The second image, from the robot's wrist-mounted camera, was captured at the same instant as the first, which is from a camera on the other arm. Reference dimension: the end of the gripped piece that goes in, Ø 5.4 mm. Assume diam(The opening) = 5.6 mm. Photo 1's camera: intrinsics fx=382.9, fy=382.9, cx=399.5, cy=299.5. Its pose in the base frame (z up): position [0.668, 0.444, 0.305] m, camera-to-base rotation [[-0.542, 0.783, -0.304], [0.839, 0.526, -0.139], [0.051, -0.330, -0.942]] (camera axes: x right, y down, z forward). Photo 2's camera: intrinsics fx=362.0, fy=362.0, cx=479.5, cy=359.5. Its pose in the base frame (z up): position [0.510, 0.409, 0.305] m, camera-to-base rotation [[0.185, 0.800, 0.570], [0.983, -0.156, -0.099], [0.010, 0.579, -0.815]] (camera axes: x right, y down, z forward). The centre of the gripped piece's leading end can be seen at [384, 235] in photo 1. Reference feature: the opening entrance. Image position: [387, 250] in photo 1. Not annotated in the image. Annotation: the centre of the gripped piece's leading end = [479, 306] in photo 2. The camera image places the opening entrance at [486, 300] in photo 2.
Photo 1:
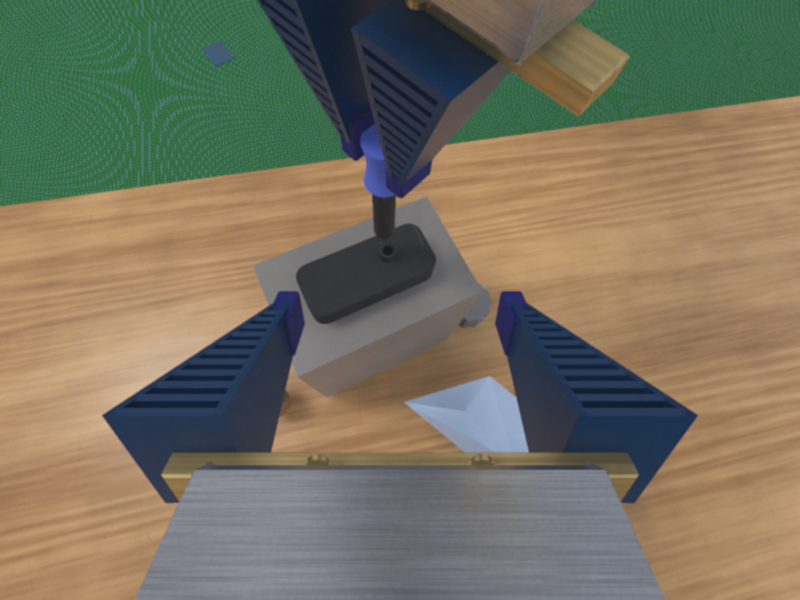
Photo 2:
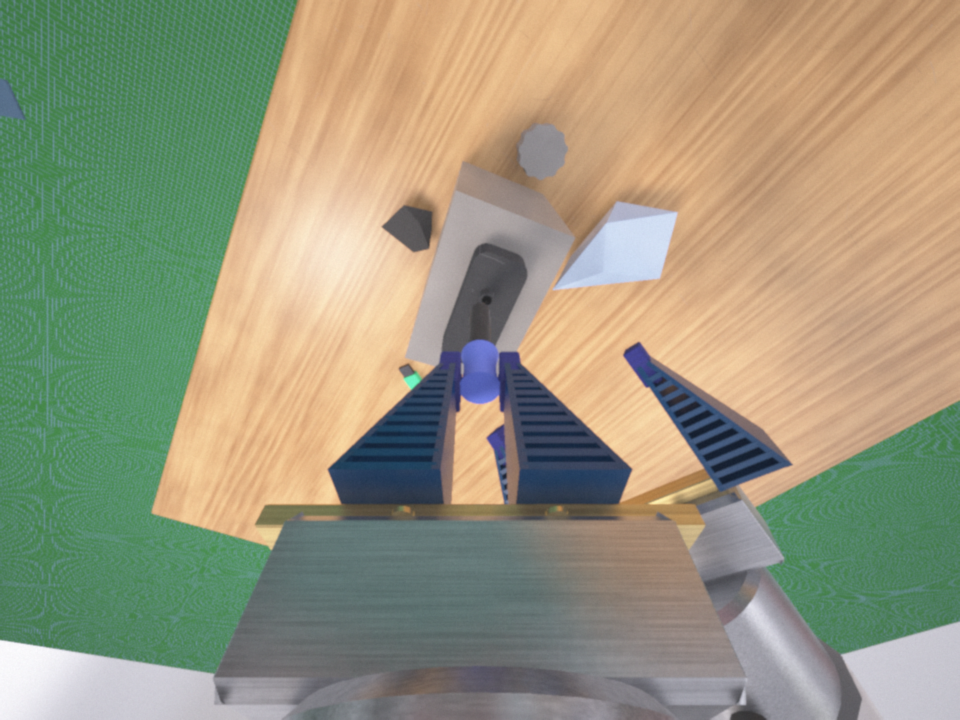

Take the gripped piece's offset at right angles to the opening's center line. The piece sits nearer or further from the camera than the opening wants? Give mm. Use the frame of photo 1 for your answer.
Further, 3.3 mm.
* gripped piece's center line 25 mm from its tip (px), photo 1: [384, 206]
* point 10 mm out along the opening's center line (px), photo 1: [388, 240]
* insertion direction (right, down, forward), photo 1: [-0.05, 0.33, 0.94]
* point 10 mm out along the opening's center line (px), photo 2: [487, 309]
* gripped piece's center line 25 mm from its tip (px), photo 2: [479, 332]
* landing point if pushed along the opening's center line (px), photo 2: [479, 298]
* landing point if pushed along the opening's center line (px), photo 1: [384, 244]
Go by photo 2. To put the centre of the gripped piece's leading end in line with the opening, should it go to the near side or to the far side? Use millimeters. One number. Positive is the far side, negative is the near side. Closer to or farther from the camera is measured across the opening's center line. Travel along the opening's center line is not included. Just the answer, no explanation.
+1.3
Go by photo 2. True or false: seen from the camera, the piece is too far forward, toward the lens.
True
